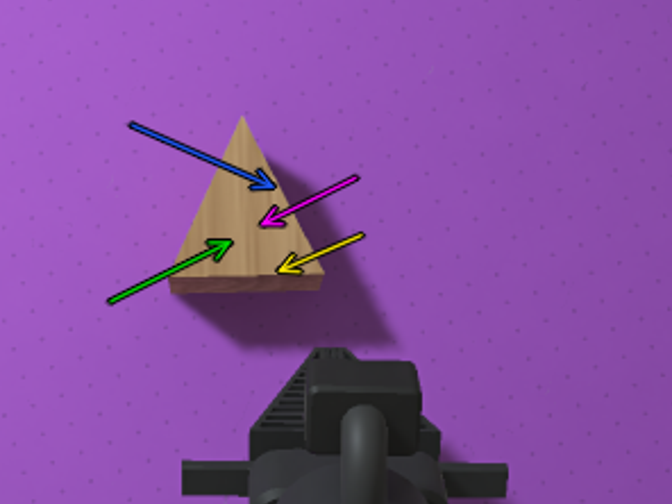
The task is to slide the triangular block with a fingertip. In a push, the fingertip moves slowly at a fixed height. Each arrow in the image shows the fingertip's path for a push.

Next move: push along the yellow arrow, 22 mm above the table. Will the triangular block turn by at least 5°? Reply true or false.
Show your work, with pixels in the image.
The push goes from (361, 235) to (280, 270).
In the image, it goes mostly left.
The center of mass is at (244, 231).
The push's line passes below the center of mass.
Pushing left, below the center of mass, turns it clockwise.
Answer: true
